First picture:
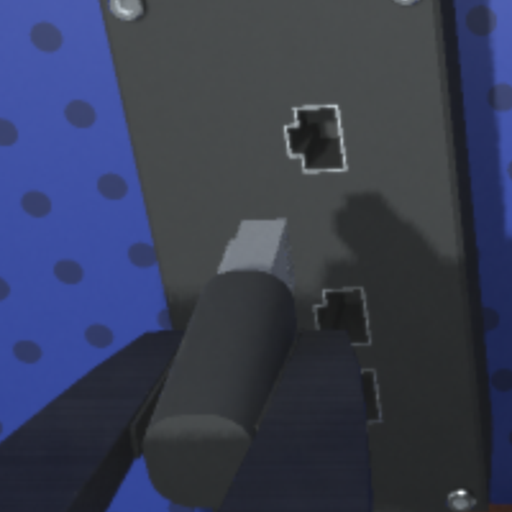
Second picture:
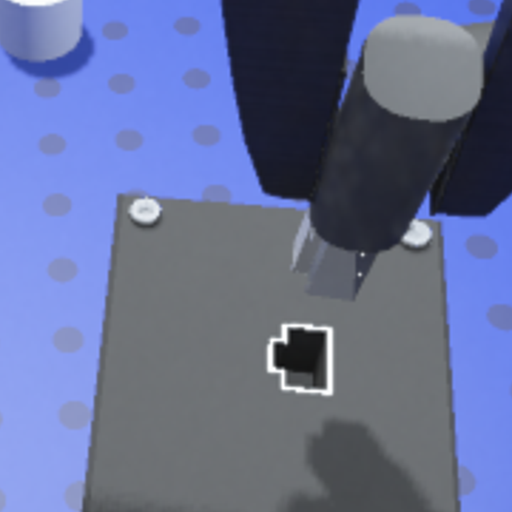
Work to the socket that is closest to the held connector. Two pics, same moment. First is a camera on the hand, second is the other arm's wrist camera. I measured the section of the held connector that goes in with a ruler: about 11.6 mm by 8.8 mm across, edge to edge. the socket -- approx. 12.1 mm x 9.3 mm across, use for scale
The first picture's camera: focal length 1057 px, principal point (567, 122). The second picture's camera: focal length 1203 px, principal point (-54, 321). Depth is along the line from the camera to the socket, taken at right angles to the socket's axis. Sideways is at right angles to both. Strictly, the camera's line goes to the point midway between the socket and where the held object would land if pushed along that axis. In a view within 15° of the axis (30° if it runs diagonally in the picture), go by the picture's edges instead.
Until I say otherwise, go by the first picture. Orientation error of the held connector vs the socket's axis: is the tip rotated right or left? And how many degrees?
left, 4 deg
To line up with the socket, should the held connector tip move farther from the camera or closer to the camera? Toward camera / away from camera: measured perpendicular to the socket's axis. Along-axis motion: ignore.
closer
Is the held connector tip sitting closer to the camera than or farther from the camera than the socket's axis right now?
farther
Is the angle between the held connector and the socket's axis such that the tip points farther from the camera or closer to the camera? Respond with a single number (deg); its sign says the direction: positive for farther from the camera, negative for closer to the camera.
-3
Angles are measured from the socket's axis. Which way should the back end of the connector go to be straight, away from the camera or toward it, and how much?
Toward the camera, 3 degrees.
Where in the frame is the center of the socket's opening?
(320, 139)
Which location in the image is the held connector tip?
(269, 251)
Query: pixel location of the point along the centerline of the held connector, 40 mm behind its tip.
(209, 438)
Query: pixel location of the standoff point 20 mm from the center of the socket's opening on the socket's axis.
(297, 187)
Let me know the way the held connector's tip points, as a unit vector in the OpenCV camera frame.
[-0.07, -0.45, 0.89]
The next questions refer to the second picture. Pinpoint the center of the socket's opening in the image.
(306, 358)
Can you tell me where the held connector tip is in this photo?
(331, 263)
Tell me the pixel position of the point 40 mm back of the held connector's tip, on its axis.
(412, 88)
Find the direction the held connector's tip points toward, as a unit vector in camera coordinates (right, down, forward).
[0.05, 0.46, 0.89]
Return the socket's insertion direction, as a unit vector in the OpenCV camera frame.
[0.07, 0.54, 0.84]
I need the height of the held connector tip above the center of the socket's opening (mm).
33.4 mm
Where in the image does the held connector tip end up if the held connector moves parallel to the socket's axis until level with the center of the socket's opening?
(292, 378)
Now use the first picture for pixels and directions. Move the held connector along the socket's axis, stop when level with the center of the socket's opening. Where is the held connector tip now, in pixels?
(311, 161)
